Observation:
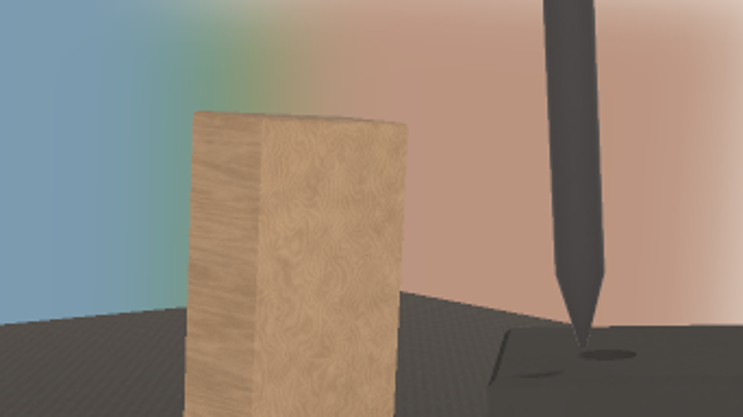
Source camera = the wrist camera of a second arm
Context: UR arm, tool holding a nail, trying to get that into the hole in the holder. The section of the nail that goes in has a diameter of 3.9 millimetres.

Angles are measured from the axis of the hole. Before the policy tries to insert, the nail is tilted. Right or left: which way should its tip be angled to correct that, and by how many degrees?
Left, 2 degrees

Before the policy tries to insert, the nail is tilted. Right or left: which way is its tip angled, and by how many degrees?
Right, 2 degrees

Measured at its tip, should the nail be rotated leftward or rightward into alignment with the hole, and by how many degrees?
Leftward, 2°

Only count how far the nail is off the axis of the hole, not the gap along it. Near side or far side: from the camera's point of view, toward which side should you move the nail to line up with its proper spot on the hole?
Far side

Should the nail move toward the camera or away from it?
away

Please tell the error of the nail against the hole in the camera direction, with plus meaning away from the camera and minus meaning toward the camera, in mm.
-5.7 mm

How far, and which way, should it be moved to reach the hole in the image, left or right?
1.9 mm right
